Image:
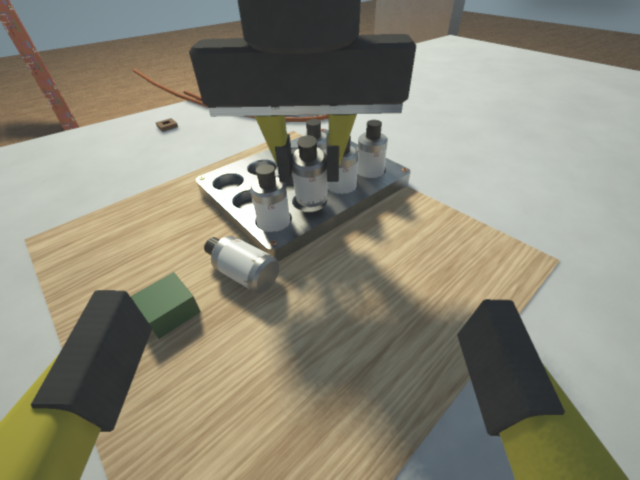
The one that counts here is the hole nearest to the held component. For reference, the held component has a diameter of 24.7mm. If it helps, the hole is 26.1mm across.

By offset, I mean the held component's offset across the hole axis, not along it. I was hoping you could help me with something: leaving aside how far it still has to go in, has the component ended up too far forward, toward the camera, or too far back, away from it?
forward

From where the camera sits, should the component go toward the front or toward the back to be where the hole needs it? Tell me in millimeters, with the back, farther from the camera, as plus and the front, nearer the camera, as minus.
+4.4 mm

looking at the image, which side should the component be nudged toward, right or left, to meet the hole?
left

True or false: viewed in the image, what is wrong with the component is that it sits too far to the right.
True

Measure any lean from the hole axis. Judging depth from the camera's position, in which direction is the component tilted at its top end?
Toward the camera's position
